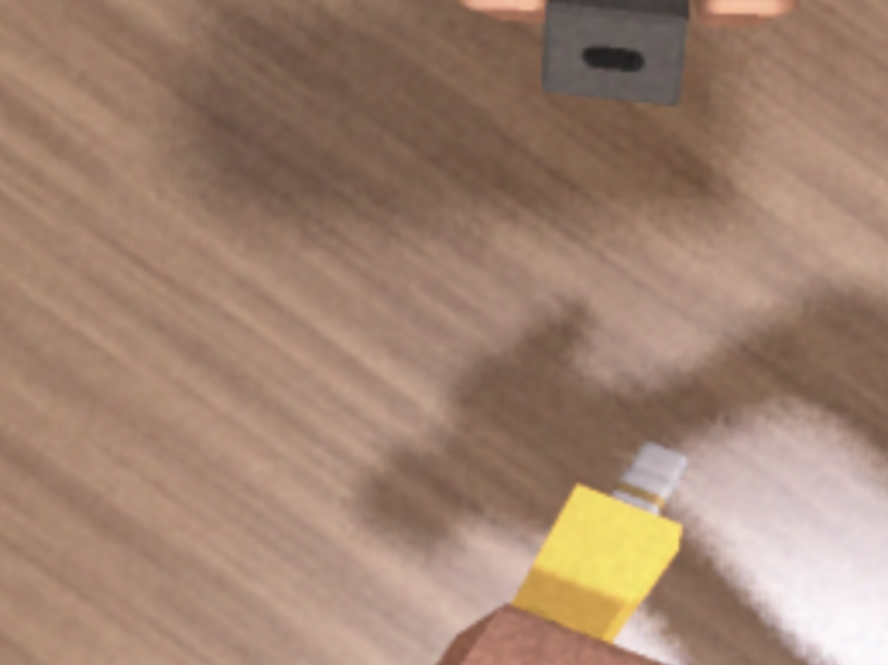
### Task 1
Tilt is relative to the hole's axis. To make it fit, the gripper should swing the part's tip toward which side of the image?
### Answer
Left
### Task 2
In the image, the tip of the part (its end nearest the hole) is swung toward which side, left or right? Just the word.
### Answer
right
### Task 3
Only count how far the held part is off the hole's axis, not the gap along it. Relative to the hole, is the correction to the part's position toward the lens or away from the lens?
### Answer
Toward the lens
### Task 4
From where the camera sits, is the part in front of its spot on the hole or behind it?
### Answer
behind
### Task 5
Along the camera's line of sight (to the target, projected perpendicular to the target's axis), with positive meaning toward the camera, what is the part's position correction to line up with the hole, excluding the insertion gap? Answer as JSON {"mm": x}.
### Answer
{"mm": 24.7}
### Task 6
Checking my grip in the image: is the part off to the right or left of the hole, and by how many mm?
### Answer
Right, 5.8 mm
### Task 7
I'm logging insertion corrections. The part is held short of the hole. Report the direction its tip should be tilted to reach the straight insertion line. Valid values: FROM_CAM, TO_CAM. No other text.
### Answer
FROM_CAM
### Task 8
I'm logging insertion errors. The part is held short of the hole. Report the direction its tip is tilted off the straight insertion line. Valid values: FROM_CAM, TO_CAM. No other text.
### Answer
TO_CAM
